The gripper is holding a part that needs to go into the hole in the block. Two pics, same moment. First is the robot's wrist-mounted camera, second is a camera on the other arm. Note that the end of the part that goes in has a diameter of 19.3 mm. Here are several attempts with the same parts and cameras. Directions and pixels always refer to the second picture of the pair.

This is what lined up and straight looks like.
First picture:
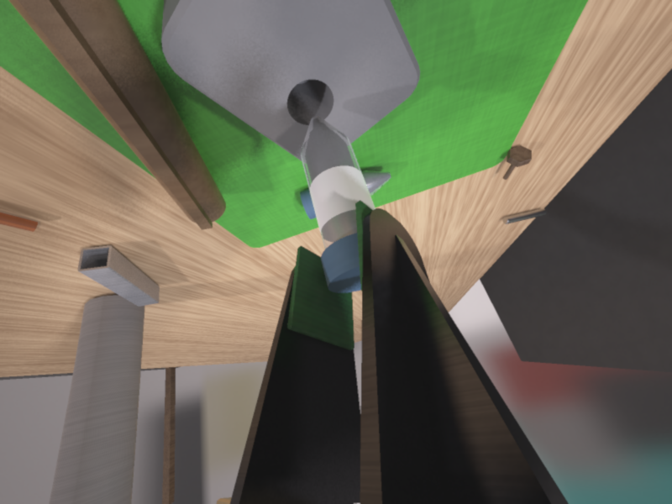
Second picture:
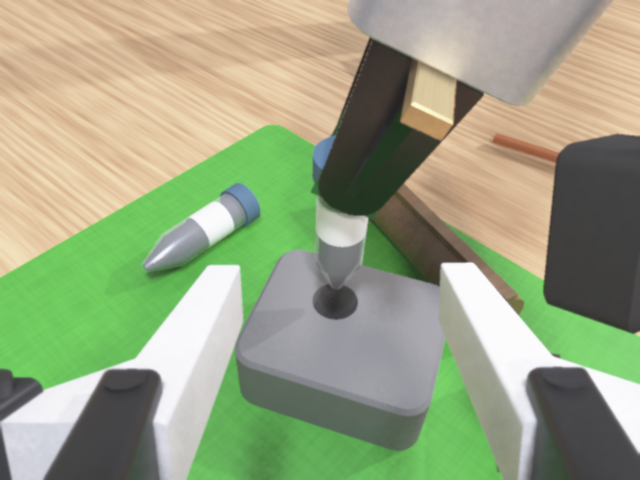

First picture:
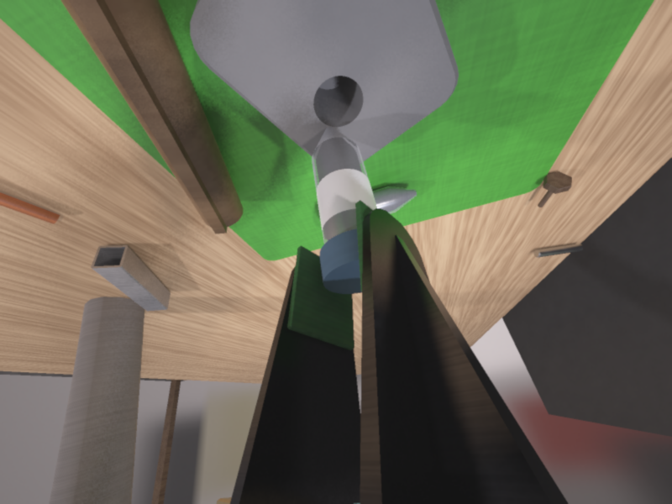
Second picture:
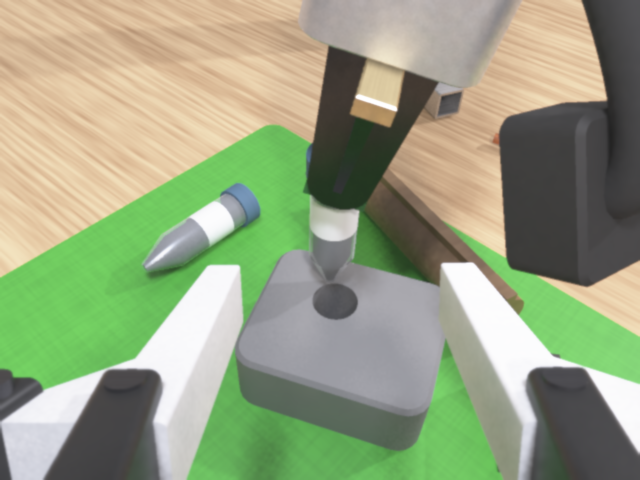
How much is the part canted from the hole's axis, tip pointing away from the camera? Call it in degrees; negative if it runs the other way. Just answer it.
0
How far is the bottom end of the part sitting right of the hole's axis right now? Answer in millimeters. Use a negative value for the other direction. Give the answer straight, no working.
-3.1
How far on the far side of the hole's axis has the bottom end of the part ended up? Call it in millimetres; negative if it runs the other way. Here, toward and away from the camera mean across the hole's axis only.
10.6
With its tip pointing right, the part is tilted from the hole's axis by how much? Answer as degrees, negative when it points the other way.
0
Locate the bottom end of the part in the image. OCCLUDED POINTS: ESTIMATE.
[329, 278]
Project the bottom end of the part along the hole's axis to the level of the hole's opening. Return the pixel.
[329, 282]

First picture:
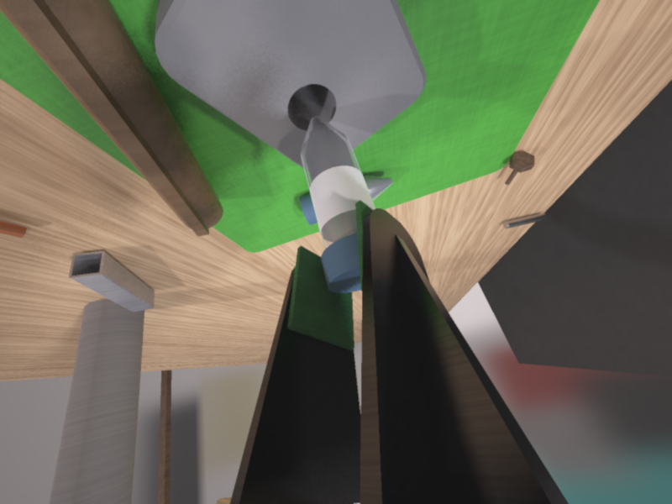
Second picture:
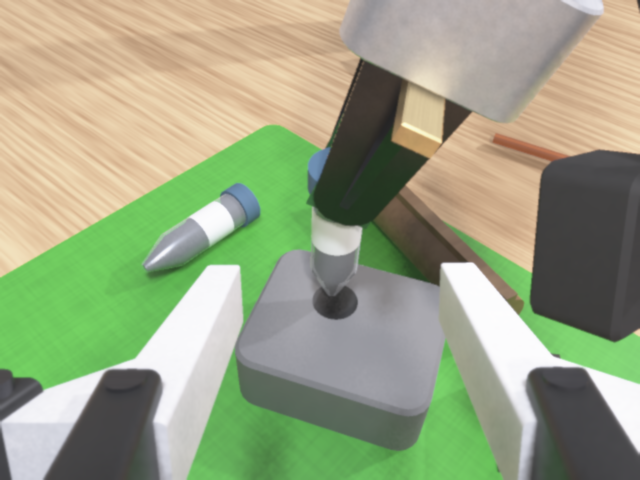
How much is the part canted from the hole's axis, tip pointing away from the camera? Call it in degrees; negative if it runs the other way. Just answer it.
0
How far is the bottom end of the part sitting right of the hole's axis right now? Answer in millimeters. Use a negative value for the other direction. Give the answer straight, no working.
-1.7
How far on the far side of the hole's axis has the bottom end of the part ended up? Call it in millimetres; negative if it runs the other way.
1.4
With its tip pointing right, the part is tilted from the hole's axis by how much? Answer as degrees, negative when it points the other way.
0
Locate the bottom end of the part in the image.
[331, 291]
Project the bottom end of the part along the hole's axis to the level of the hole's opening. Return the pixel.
[331, 298]

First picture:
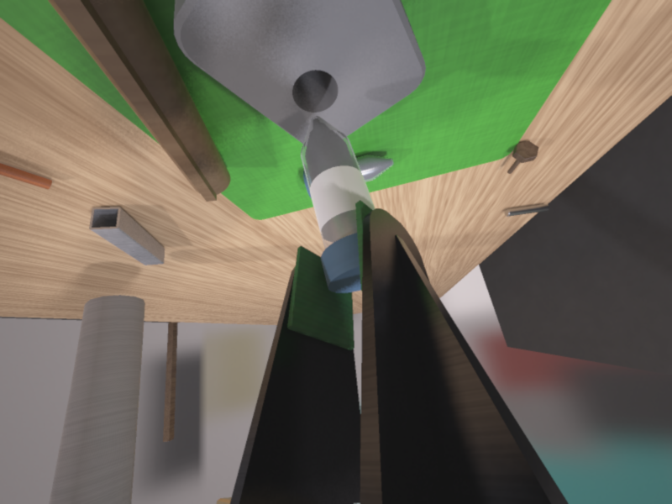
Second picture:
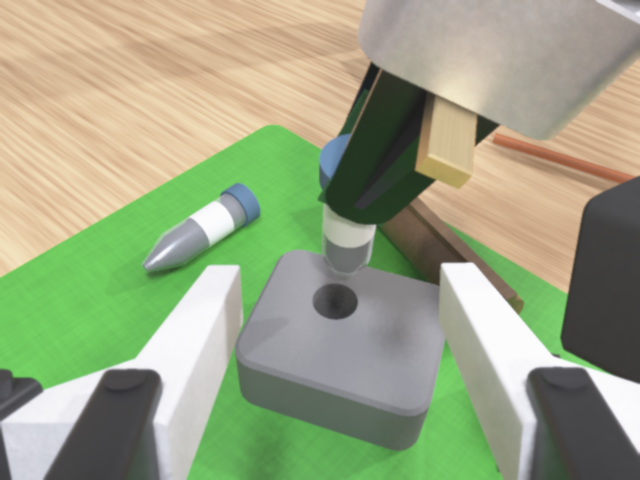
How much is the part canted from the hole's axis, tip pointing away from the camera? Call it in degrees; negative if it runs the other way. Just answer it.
8
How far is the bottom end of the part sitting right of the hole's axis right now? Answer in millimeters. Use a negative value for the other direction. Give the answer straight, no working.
2.8
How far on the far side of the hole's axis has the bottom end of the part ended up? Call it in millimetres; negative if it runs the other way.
-0.3
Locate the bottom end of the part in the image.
[343, 275]
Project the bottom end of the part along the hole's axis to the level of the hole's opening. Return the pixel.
[341, 302]

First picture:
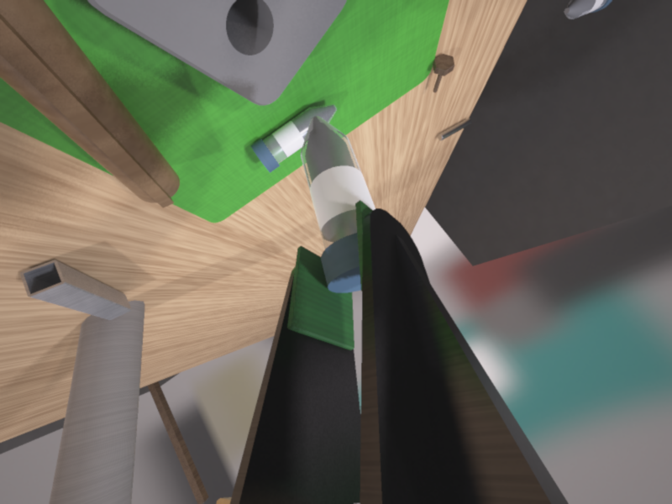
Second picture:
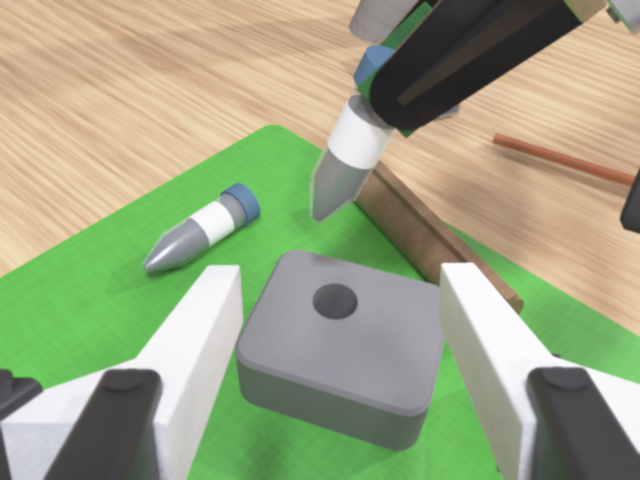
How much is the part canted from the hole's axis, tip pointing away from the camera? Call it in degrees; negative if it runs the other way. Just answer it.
-5
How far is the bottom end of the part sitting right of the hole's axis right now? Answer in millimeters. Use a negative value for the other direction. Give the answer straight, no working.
-9.8
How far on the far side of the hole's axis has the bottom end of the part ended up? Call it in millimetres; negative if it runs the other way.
7.0
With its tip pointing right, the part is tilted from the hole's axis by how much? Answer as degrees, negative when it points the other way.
-20
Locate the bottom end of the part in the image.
[316, 219]
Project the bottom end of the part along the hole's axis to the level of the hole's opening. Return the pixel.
[313, 287]

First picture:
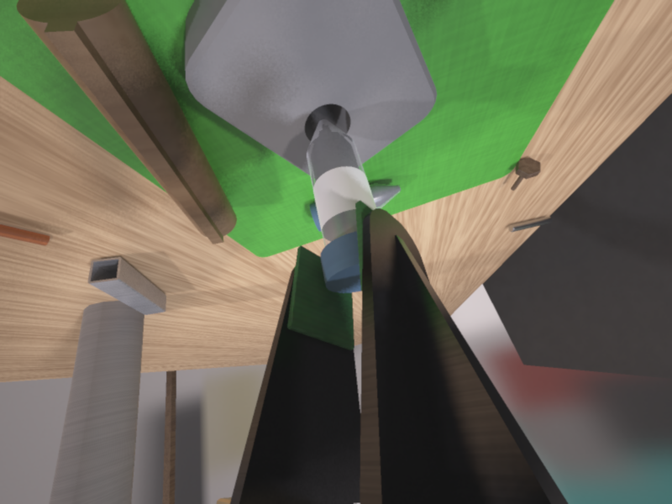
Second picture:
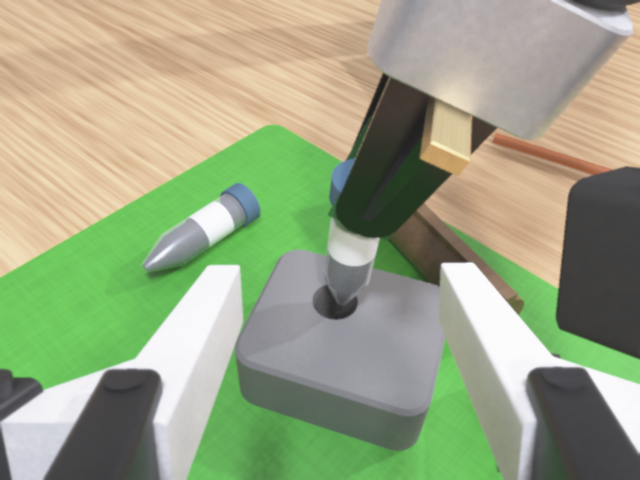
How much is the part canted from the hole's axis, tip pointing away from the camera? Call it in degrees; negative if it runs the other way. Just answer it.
0
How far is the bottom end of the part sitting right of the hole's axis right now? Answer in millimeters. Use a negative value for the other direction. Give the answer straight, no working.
3.0
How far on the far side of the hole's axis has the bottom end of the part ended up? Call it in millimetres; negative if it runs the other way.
-0.5
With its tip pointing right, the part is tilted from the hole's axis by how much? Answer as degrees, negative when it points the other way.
-3
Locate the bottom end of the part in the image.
[342, 300]
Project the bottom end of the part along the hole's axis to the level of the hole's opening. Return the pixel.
[341, 302]
